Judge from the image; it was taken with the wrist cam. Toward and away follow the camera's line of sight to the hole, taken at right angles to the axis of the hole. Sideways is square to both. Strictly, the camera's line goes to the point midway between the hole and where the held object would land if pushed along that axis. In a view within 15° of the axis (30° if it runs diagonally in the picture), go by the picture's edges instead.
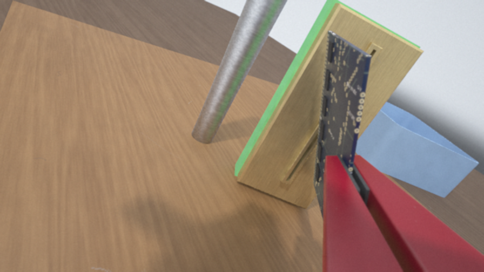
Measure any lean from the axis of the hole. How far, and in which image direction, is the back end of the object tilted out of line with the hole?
2° to the left
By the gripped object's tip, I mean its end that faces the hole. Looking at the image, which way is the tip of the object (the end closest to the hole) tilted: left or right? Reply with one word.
right
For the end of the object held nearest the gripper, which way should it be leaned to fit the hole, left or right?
right
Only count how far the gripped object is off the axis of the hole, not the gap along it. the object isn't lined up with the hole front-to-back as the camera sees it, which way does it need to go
back, away from the camera
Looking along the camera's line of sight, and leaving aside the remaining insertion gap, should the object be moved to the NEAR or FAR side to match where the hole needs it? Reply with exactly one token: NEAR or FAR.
FAR
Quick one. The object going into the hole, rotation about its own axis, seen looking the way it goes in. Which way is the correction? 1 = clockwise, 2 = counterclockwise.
1
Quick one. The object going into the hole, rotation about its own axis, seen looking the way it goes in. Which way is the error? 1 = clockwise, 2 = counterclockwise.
2
